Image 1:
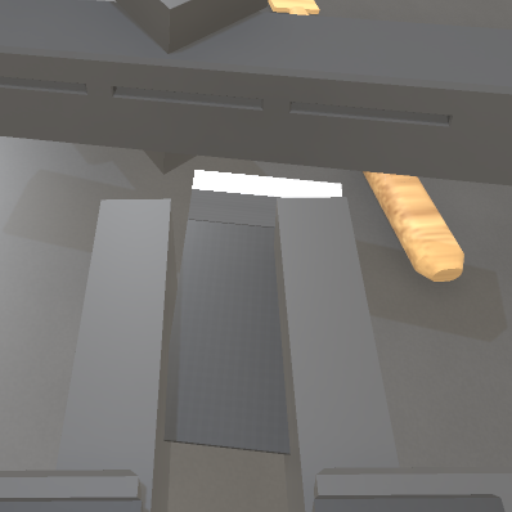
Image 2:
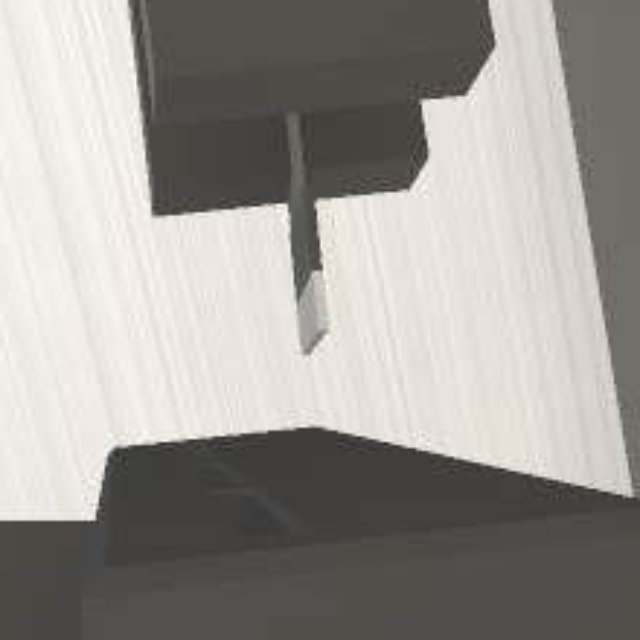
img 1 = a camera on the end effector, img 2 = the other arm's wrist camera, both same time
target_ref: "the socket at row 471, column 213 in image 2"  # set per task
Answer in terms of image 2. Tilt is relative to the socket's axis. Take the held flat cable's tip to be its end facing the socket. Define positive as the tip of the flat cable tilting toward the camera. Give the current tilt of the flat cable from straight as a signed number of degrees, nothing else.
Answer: 3

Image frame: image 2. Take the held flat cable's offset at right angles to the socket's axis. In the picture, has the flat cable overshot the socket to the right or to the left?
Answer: It has overshot to the right.

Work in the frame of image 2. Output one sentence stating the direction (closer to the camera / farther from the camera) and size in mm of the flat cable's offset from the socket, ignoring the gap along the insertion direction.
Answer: The flat cable is 15.3 mm farther from the camera.

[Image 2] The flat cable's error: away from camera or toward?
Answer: Away from the camera.
